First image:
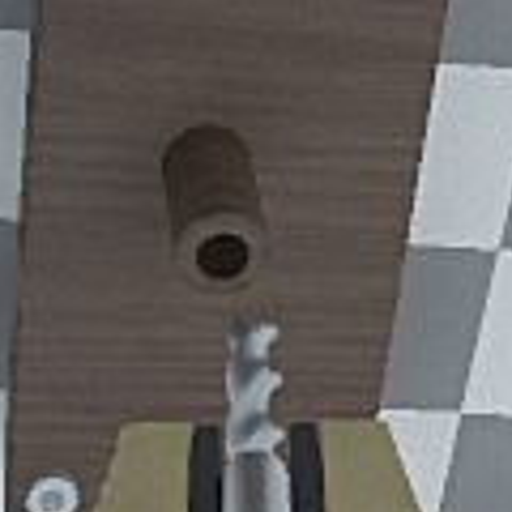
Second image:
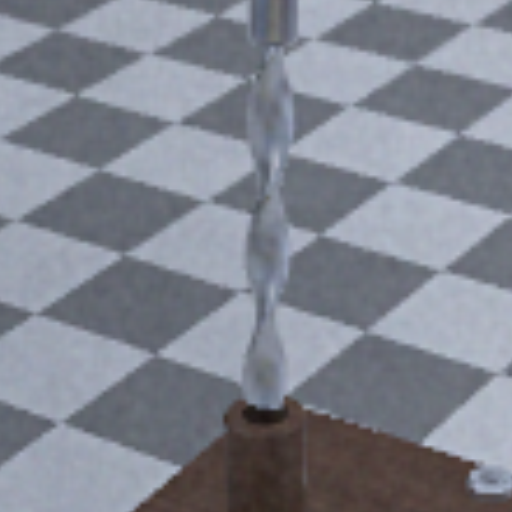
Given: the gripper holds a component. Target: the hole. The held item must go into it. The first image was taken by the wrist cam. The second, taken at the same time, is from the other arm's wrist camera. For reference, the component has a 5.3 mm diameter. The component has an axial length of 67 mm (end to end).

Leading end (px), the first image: (253, 329)
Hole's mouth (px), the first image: (222, 256)
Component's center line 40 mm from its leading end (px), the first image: (256, 490)
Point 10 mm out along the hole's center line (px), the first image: (232, 312)
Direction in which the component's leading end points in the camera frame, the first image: [0.01, -0.20, 0.98]
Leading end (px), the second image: (263, 404)
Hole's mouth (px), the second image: (265, 412)
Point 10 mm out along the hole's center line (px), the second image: (265, 335)
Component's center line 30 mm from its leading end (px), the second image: (270, 119)
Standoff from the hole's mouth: 4.9 mm
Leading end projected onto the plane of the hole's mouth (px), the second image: (263, 441)
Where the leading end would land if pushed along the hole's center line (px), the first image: (248, 302)
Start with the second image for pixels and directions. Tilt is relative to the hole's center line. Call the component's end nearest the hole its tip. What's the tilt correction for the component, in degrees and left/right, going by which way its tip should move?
2° right
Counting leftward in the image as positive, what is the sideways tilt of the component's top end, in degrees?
-2°
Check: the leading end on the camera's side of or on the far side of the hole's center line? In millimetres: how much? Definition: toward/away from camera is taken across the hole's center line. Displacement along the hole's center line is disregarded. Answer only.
Camera's side, 6.5 mm
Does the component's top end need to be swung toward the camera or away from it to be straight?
The top end needs to be swung toward the camera.
